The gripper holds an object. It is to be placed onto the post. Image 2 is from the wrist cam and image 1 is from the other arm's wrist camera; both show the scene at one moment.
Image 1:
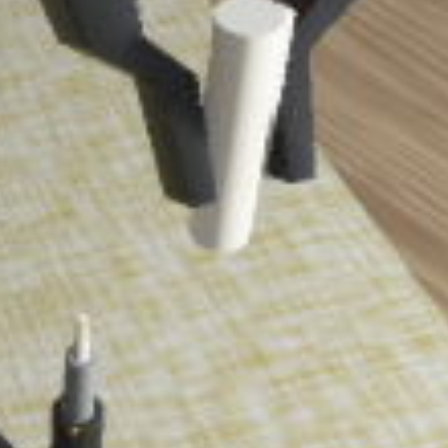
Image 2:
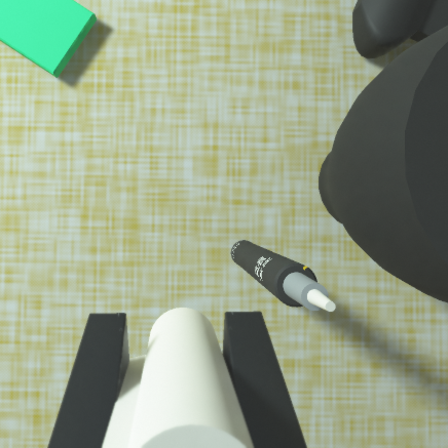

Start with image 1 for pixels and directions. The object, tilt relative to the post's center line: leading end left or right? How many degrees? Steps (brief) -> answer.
Leading end at [218, 230]
30 mm back along its center line: [236, 103]
If it were straight, that would be at [236, 103]
The difference has a component of 0.0 px right
At about 6.28 px/mm, that's 0.0 / 6.28 = 0.0 mm
Its back end leans asin(0.0 / 30) = 0° that way
Final answer: 0°
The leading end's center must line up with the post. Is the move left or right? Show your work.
Leading end at [218, 230], post at [82, 317]
Gap along the axis ≈ 9.8 mm
Pushed straight on, it lands at [212, 268]
Its miss has a component of 124.4 px right
Scale that way ≈ 5.63 px/mm
Offset = 124.4 / 5.63 = 22.1 mm
Final answer: Left
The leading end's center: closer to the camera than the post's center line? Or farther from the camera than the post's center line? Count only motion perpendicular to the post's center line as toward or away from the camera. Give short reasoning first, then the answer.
Image 1: leading end at [218, 230], post at [82, 317]
Image 2: leading end at [182, 340], post at [330, 306]
Let g be the gap along the axis, d the offset away from image 1's camera, and s the offset to the right in image 1
s ≈ 22.1 mm
In image 1 it looks 16.9 mm out along the axis: 0.65 g + 0.76 d - 0.05 s = 16.9
In image 2 it looks 17.3 mm across the axis (down is positive): 1.0 d + 0.08 s = 17.3
Solving: g = 9.5 mm, d = 15.5 mm
Final answer: Farther
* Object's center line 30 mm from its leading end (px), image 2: [187, 409]
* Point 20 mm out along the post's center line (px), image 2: [370, 331]
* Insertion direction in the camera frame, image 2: [0.00, 0.04, 1.00]
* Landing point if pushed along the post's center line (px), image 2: [182, 327]
